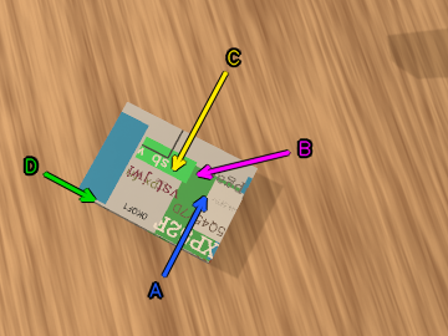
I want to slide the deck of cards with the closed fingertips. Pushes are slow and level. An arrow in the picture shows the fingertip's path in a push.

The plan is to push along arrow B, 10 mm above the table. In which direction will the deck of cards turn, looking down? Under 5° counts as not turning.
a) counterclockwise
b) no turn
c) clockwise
c
